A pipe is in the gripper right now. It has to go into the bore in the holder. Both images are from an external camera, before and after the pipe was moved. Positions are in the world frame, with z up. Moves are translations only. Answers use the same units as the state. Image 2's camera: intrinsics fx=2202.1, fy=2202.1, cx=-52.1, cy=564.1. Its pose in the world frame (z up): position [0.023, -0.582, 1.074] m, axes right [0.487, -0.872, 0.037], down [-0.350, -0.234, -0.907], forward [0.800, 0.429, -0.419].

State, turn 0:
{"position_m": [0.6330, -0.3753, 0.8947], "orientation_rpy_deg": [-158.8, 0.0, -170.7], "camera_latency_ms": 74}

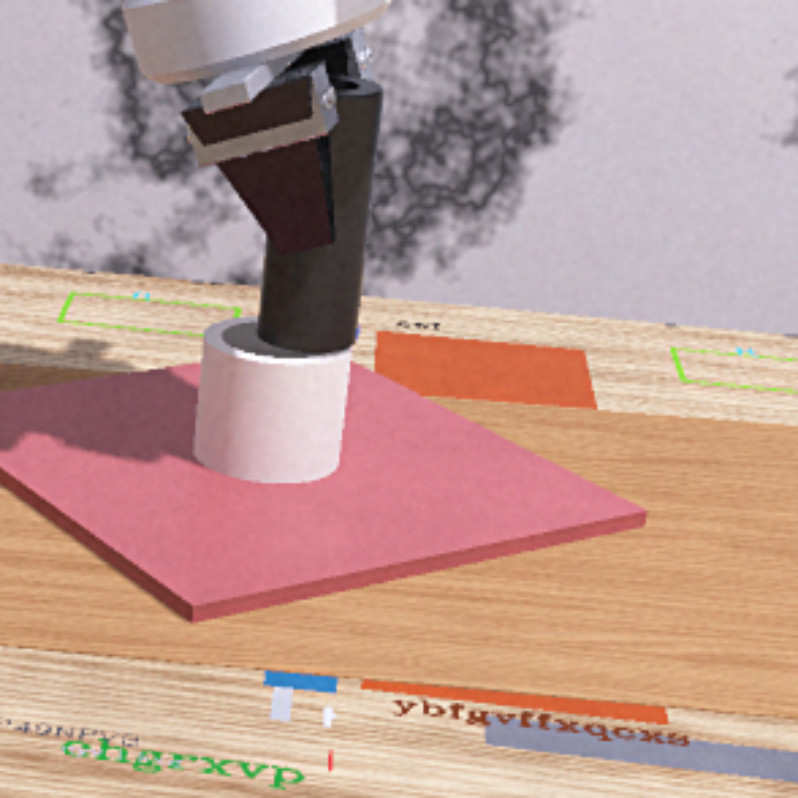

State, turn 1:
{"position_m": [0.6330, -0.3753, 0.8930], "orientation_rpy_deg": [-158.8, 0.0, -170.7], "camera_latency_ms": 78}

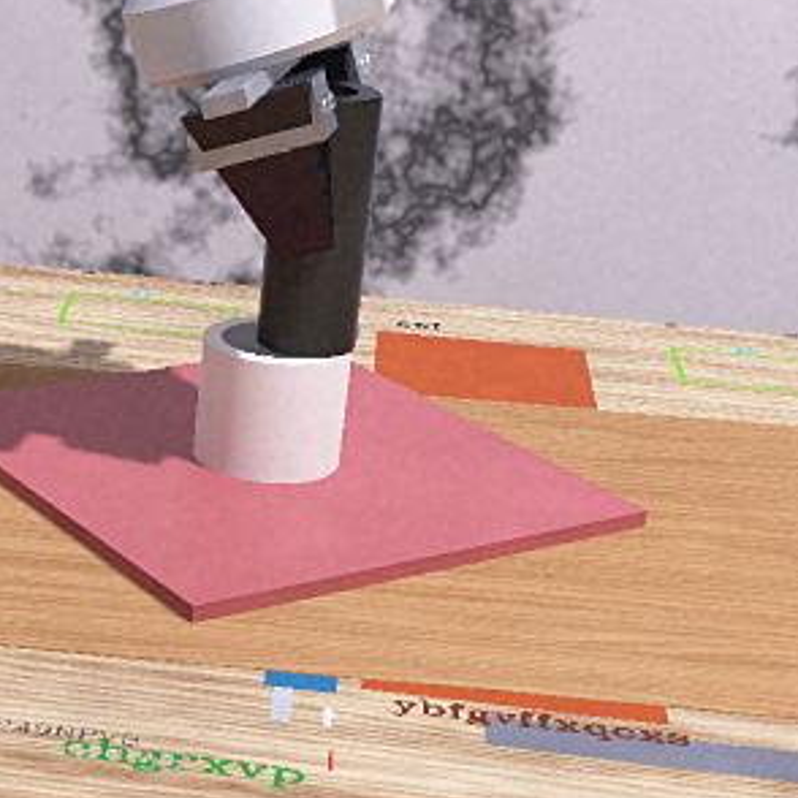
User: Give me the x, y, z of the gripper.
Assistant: [0.6330, -0.3753, 0.8930]
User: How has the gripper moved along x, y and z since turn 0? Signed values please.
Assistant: [0.0000, 0.0000, -0.0017]
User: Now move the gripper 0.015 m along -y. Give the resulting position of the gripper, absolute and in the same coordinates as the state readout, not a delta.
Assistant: [0.6330, -0.3903, 0.8930]
